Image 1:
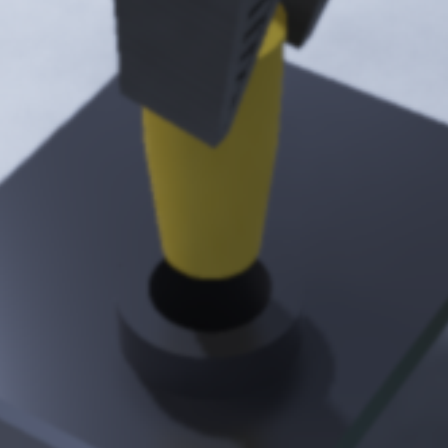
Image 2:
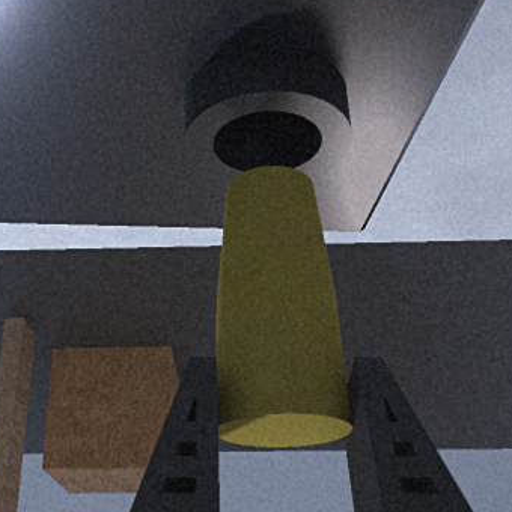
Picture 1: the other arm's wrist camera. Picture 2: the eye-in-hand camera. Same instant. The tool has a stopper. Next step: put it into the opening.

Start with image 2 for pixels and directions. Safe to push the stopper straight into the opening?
Yes. It's lined up and straight, so guide it straight in.
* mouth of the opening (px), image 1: (210, 286)
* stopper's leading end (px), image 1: (211, 243)
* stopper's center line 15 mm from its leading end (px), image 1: (211, 168)
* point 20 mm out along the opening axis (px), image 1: (209, 191)
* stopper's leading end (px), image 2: (269, 189)
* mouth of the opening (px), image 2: (267, 144)
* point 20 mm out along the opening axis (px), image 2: (272, 244)
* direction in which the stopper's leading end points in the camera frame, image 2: [0.00, -0.88, 0.47]
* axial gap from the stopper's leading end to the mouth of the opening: 9.6 mm
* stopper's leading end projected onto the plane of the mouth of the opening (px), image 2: (267, 143)
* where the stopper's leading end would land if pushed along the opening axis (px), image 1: (211, 287)

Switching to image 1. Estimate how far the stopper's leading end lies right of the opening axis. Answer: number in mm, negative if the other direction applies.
0.2
